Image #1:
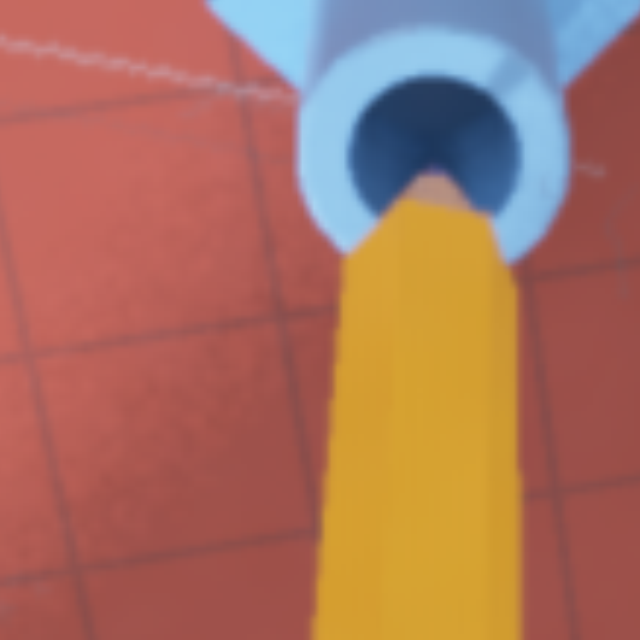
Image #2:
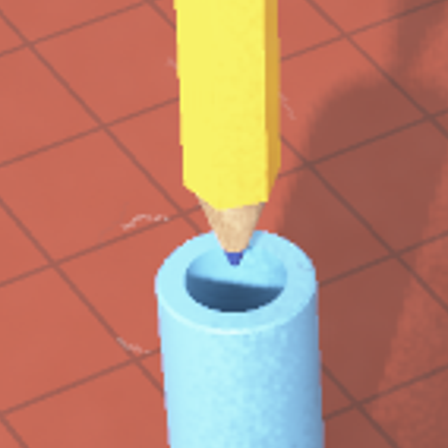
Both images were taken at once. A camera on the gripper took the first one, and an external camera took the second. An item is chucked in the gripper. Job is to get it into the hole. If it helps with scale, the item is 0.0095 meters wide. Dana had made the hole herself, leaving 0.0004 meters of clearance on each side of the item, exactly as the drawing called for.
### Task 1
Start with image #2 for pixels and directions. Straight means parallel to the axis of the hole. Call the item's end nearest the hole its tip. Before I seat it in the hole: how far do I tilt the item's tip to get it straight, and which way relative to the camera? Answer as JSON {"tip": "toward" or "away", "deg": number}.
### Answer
{"tip": "toward", "deg": 7}
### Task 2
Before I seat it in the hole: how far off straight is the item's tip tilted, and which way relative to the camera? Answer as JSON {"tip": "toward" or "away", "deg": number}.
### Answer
{"tip": "away", "deg": 7}
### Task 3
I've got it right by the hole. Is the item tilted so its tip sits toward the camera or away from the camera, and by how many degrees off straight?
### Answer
Tip away from the camera, 7°
